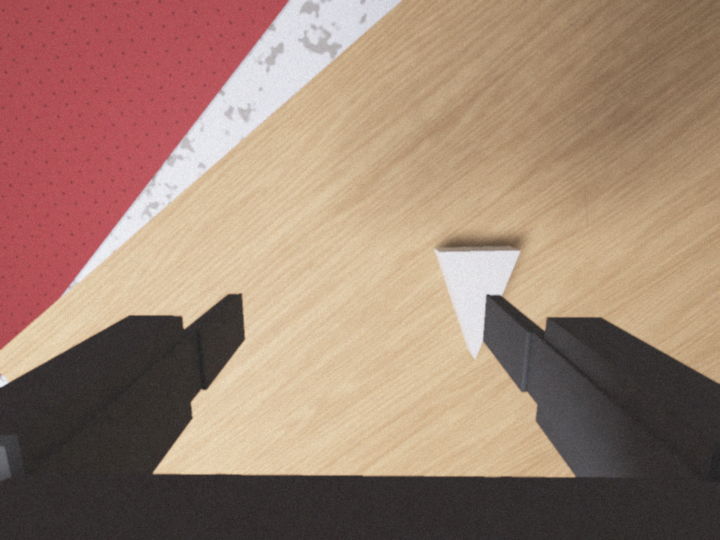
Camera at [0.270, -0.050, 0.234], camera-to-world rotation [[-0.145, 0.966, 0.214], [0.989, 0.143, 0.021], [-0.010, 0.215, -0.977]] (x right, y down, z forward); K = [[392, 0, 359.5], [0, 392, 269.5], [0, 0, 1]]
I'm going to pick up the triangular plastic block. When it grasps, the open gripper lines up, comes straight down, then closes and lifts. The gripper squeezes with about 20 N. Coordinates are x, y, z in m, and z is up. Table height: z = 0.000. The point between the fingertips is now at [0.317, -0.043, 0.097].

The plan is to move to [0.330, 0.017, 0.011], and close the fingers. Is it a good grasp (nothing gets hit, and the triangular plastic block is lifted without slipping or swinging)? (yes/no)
yes

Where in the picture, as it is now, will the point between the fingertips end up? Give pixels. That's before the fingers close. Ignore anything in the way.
[460, 302]

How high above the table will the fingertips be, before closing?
0.011 m

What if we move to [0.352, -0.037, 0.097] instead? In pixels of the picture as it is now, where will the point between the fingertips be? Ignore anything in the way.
[365, 404]

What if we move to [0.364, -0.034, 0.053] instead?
[367, 376]

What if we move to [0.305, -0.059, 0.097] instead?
[324, 278]

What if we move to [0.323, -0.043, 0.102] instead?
[361, 335]

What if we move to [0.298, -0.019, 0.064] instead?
[423, 258]

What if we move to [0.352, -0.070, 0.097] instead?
[280, 390]

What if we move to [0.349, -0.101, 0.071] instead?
[224, 346]

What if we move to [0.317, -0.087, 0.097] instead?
[243, 299]
